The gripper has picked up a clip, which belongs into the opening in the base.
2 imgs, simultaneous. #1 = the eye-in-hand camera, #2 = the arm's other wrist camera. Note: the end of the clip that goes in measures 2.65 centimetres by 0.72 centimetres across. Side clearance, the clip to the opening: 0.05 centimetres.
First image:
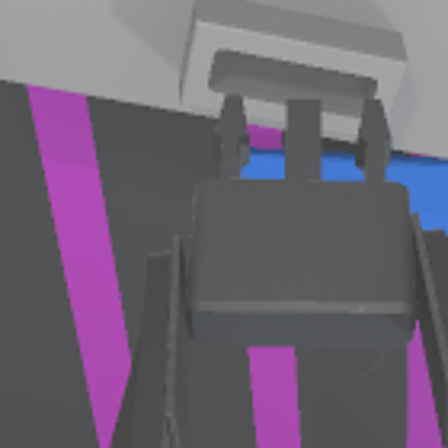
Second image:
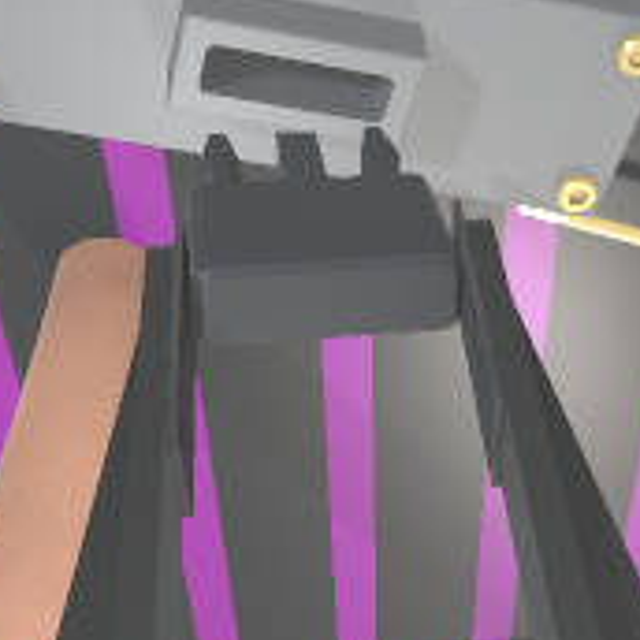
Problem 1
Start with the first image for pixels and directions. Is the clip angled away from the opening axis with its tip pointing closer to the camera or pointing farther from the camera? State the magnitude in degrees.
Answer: Closer, 11 deg
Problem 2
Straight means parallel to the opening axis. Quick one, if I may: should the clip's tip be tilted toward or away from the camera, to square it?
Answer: Away
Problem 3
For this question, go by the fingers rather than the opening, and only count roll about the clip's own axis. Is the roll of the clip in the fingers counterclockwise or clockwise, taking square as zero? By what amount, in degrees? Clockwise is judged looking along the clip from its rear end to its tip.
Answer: Clockwise, 4 deg
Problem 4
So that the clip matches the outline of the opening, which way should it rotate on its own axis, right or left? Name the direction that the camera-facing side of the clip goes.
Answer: Right
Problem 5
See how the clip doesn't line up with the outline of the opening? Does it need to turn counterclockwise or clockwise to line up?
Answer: clockwise
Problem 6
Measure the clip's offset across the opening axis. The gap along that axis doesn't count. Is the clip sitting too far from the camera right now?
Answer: No
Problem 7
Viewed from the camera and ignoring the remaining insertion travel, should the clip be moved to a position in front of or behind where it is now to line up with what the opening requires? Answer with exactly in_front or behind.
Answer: behind
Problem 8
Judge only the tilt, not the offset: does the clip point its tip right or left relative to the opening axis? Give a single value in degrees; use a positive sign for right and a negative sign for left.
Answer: +4
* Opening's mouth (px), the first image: (293, 84)
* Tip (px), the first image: (303, 113)
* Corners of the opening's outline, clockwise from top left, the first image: (215, 47), (380, 79), (367, 120), (206, 90)
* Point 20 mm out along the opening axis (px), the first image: (300, 154)
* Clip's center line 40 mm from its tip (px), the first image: (301, 325)
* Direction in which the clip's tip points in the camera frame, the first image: [-0.04, -0.78, 0.63]
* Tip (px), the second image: (295, 154)
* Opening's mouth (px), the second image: (297, 85)
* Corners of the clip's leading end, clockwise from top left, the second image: (206, 134), (381, 126), (380, 173), (209, 182)
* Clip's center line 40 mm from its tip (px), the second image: (330, 300)
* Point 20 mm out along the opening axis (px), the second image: (303, 167)
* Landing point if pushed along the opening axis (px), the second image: (292, 101)
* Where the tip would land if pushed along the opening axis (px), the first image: (298, 69)
